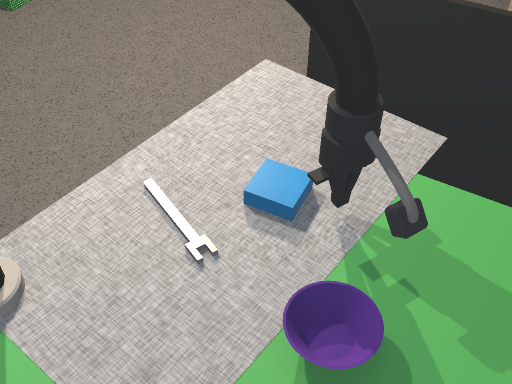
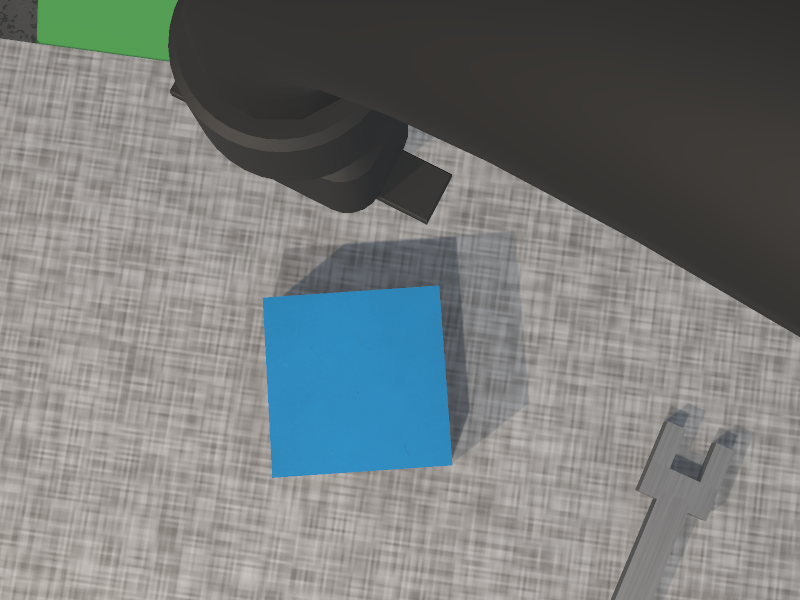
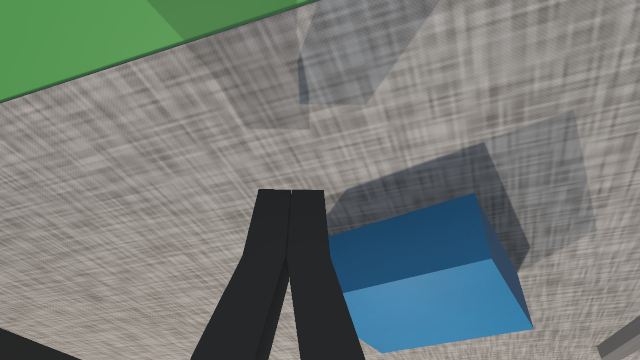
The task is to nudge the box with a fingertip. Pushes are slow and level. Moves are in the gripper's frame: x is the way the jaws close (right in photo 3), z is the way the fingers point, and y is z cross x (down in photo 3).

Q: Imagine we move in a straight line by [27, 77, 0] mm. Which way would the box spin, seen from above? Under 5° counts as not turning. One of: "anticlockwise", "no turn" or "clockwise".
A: anticlockwise

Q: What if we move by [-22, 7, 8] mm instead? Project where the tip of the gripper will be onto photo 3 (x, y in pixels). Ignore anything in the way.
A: [232, 196]

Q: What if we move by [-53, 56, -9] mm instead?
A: [168, 298]

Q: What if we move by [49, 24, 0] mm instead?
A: [430, 245]
